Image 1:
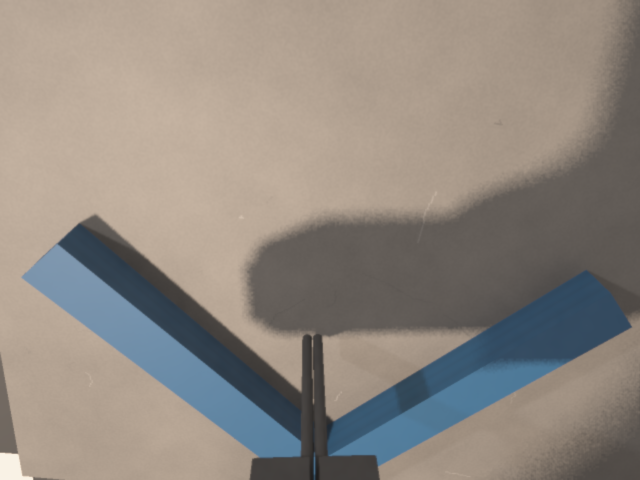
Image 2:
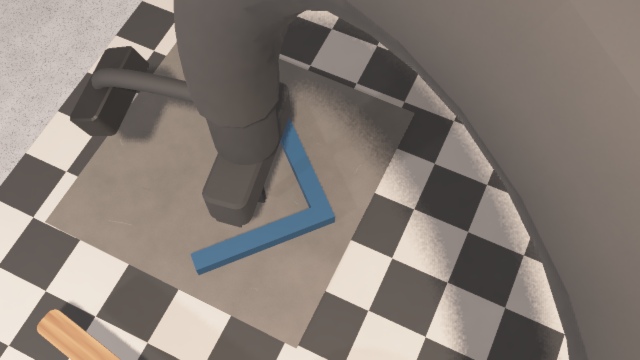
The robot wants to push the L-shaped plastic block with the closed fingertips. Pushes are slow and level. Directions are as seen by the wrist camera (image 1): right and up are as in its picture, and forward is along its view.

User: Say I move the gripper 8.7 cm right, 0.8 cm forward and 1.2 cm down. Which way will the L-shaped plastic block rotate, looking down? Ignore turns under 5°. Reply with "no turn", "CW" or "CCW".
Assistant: CW
